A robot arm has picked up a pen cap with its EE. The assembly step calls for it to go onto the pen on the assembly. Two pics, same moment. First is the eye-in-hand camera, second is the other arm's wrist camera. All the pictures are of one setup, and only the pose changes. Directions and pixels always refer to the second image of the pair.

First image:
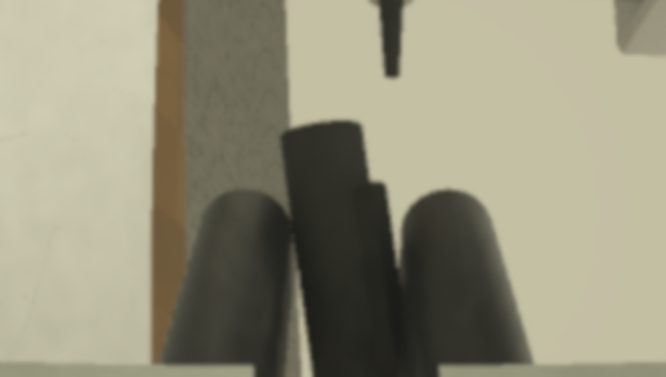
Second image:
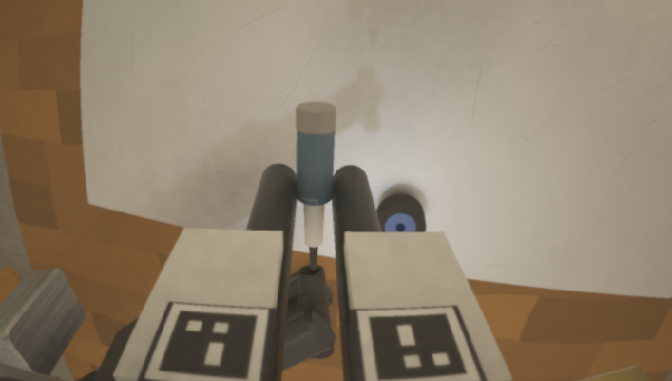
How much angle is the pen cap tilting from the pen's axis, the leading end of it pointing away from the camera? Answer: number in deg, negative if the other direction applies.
+8

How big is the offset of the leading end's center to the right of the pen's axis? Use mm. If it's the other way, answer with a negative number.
-0.9

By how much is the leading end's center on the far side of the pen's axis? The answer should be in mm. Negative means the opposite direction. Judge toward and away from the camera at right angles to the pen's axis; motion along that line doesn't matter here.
+8.2
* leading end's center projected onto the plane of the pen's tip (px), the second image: [310, 253]

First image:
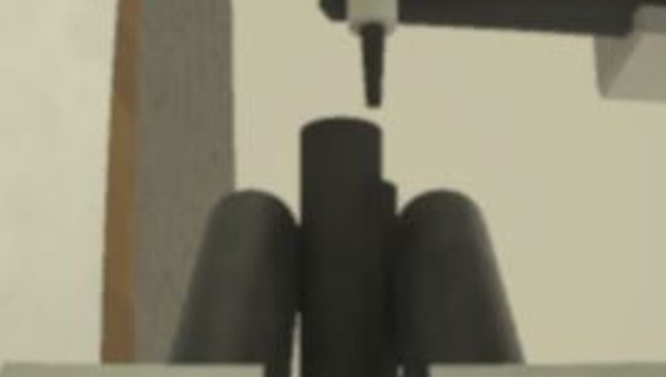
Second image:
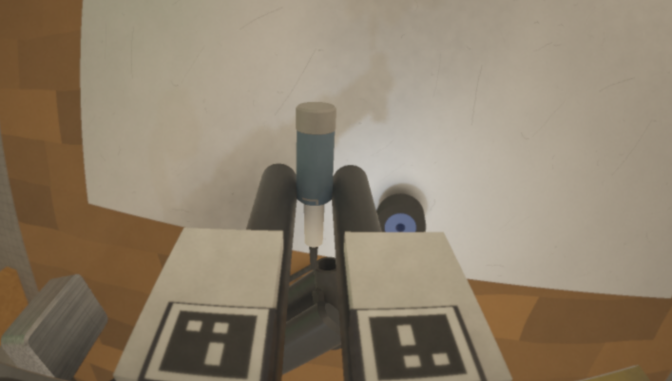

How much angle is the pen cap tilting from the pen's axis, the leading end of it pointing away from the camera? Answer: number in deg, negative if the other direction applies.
0

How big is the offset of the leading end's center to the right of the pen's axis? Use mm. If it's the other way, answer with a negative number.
+4.7

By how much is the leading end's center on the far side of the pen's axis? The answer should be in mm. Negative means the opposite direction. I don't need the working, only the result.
+3.5
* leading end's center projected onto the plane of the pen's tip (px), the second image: [328, 262]

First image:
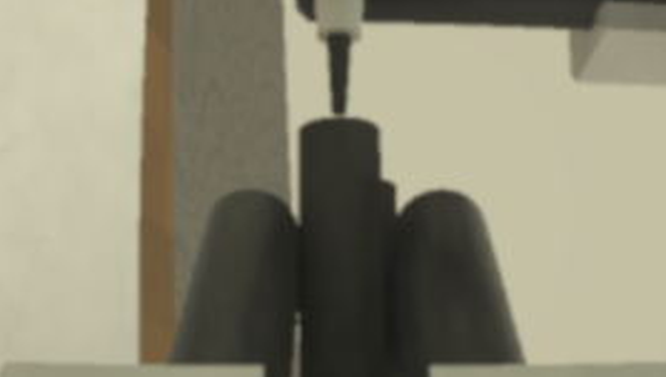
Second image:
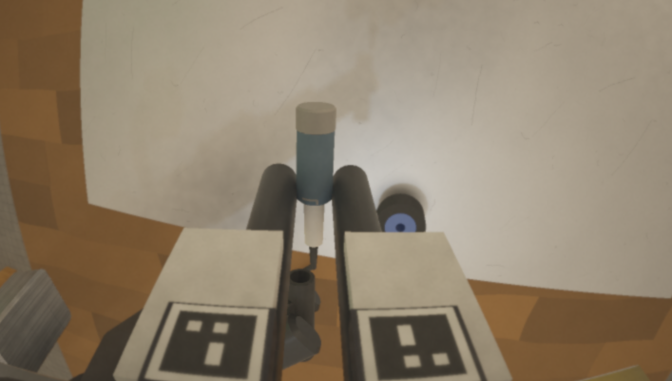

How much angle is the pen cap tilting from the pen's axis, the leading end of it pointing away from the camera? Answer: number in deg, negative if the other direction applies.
+1

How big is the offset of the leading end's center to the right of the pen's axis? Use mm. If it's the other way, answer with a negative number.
-4.2
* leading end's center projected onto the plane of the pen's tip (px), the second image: [300, 268]
